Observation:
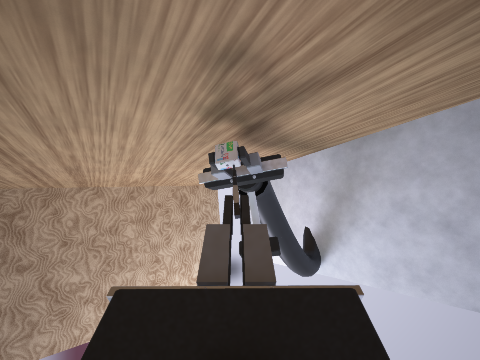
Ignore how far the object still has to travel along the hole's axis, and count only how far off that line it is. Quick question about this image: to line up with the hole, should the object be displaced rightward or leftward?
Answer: It should be displaced leftward.
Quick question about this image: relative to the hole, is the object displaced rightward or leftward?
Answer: It's displaced rightward.
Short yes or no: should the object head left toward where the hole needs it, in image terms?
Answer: Yes
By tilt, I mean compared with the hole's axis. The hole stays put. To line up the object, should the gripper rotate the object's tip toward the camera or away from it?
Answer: Rotate the tip 11° toward the camera.
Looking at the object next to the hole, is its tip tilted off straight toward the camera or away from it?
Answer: Its tip is tilted off away from the camera.
